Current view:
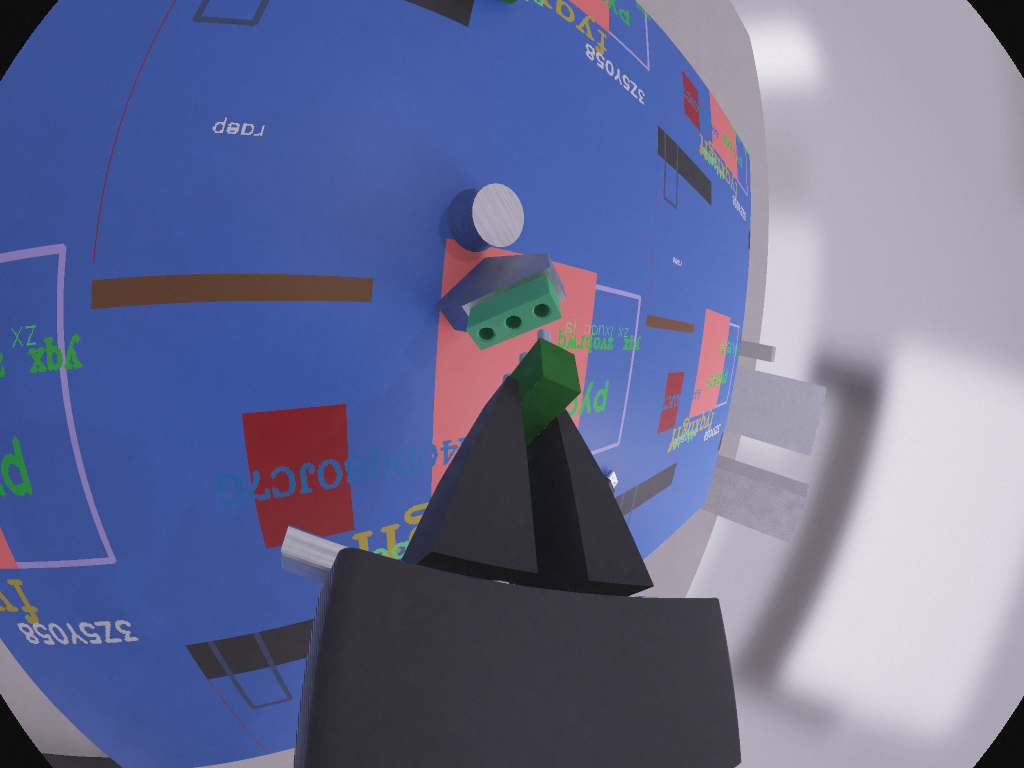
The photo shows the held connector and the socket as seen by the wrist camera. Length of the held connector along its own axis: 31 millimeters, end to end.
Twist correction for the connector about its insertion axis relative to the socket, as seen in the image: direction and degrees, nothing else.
clockwise 33°

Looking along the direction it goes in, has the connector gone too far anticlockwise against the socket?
Yes

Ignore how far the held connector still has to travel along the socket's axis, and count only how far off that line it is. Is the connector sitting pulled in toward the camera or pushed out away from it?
Pushed out away from the camera, 5.3 mm.

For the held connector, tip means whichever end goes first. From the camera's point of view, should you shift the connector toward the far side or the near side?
The near side

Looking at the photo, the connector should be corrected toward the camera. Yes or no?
Yes

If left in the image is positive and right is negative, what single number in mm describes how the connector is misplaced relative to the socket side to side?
-4.4 mm

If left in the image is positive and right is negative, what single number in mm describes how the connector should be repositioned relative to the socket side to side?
+4.4 mm

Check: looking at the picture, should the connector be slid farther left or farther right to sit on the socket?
Farther left
